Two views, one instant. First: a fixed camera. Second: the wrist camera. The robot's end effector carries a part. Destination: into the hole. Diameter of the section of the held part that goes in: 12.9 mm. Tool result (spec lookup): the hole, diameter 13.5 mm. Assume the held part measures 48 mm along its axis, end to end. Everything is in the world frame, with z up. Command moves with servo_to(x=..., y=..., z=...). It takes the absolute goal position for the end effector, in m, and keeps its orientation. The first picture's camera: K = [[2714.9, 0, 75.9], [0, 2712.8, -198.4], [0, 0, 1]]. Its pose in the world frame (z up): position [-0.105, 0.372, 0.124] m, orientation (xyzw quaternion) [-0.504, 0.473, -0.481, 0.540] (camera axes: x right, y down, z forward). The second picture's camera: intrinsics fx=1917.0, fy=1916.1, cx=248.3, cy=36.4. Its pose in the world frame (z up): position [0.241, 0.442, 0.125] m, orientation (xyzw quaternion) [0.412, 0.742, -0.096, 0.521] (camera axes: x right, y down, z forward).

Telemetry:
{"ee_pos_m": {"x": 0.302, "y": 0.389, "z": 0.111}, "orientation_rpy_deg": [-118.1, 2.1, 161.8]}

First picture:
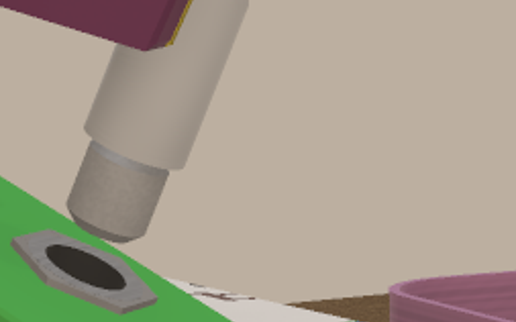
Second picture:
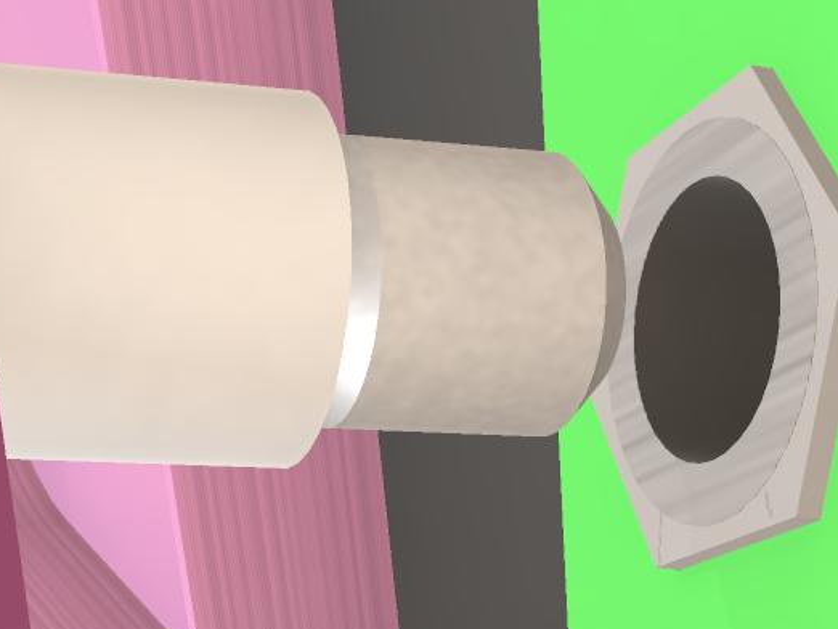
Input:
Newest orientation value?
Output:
[-118.1, 2.1, 161.8]
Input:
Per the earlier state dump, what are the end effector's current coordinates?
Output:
{"x": 0.302, "y": 0.389, "z": 0.111}
